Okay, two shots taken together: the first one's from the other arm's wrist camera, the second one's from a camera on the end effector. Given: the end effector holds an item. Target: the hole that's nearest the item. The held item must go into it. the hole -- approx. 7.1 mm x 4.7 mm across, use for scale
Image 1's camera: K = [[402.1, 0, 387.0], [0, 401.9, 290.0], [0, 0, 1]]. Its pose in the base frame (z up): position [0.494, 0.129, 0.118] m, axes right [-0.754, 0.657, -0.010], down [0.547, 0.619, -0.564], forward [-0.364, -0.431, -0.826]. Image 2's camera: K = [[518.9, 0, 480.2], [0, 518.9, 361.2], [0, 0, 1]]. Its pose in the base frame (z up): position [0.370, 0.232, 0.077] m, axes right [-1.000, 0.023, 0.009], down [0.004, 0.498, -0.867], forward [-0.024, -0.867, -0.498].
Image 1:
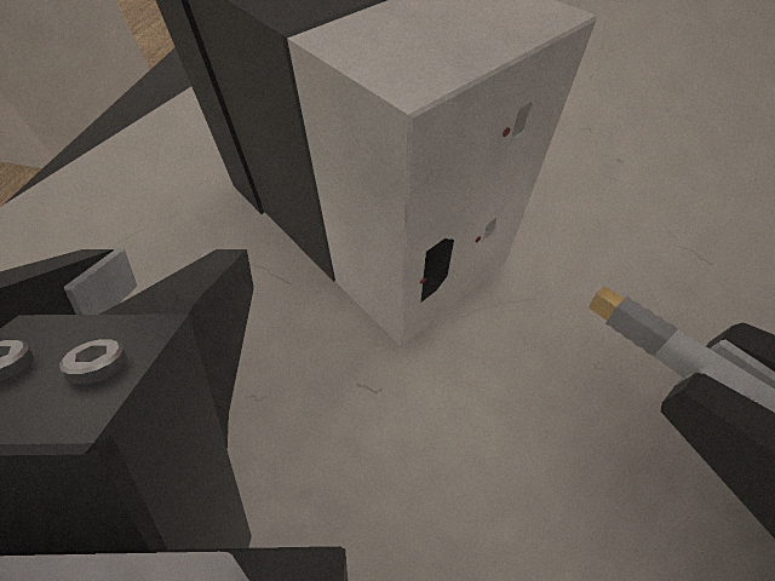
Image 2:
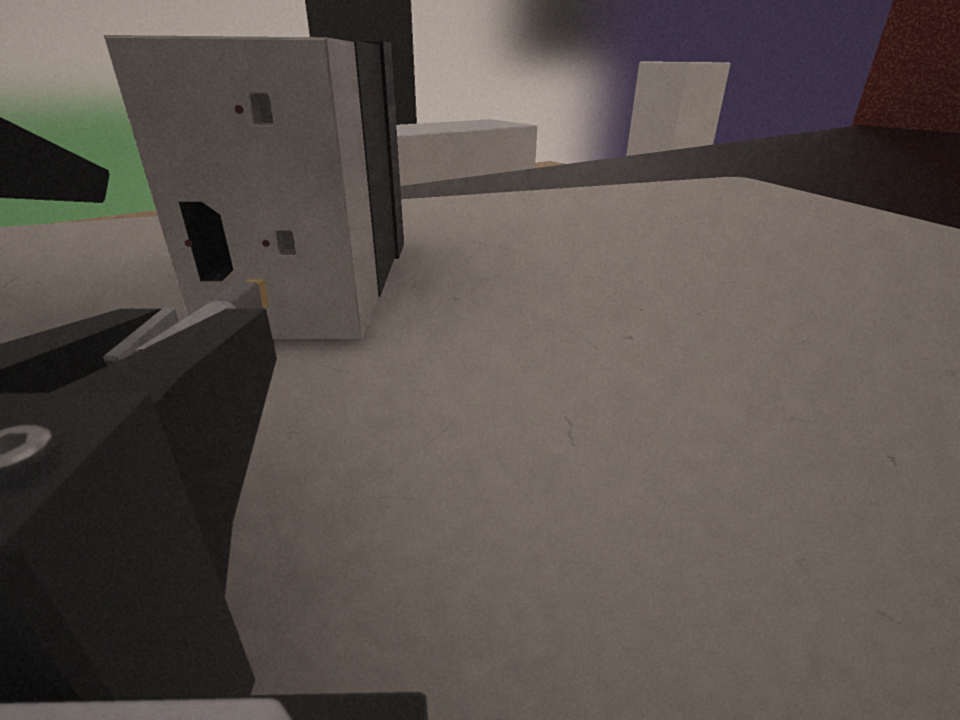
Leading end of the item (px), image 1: (596, 296)
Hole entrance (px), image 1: (490, 229)
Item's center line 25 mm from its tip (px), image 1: (695, 362)
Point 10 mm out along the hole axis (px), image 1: (518, 249)
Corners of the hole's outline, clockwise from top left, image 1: (487, 224), (498, 216), (493, 233), (482, 241)
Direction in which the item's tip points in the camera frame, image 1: [-0.63, -0.59, 0.50]
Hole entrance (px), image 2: (285, 243)
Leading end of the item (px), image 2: (259, 292)
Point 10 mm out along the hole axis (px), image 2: (274, 254)
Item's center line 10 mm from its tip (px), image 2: (240, 306)
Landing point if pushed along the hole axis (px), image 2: (299, 248)
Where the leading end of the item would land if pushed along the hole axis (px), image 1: (497, 226)

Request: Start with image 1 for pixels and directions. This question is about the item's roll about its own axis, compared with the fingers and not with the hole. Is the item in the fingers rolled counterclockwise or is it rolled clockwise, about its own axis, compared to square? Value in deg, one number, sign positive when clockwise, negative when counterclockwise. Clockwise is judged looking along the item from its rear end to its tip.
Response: 0

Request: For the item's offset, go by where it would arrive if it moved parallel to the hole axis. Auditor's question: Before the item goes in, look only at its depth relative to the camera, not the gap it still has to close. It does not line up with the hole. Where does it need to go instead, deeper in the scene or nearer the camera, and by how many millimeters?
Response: Nearer the camera, 3.4 mm

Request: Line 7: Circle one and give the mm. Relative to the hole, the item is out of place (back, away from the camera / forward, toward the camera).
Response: Back, away from the camera, 3.4 mm

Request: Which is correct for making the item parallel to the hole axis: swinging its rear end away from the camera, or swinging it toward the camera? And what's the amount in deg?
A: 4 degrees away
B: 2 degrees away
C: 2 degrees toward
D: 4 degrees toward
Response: A

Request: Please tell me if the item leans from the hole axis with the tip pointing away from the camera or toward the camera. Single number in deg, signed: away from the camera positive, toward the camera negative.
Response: 4

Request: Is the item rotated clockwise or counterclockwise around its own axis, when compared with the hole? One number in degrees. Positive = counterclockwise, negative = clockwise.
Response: 0

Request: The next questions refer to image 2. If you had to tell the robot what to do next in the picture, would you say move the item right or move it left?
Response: I'd say move it left.

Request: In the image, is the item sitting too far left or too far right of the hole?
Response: Right

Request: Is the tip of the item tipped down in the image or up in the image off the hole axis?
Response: Down

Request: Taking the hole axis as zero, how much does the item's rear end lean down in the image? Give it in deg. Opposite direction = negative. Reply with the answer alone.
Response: -5
